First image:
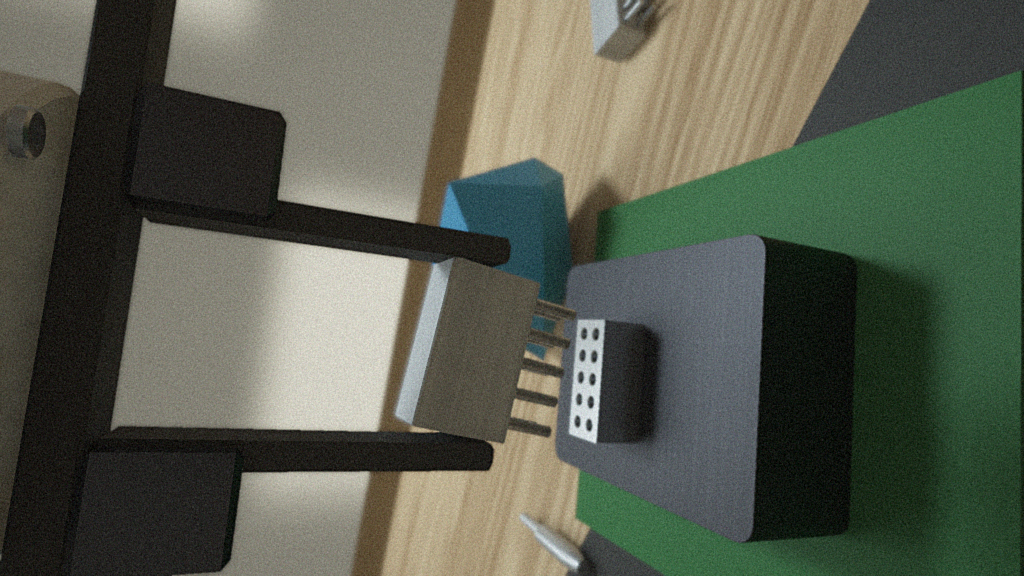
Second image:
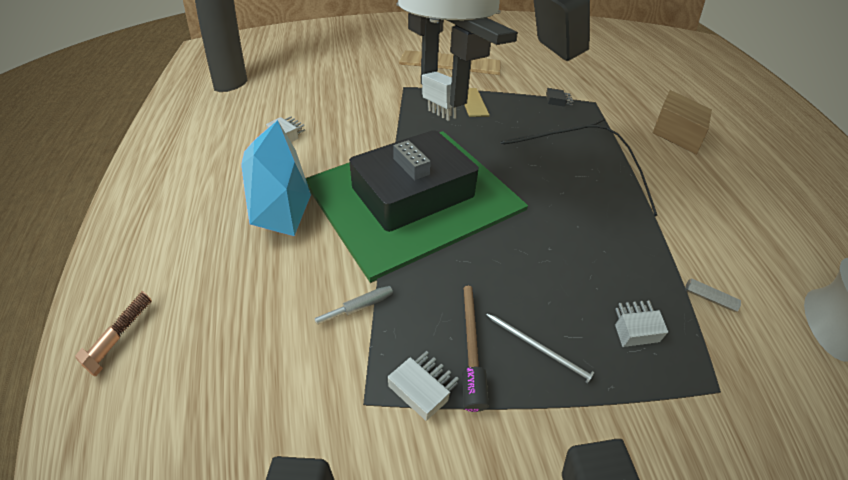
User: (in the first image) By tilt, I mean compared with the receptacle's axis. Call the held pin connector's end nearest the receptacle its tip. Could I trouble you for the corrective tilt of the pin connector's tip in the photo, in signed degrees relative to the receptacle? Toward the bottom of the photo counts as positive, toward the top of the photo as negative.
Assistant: -9°

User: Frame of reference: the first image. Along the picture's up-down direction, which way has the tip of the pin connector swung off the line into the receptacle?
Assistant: Downward

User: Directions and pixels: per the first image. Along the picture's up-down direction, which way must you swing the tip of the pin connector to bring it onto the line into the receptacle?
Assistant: Upward

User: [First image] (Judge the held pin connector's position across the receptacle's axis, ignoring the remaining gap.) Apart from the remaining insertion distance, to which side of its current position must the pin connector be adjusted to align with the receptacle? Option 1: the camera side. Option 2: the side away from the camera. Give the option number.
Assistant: 2
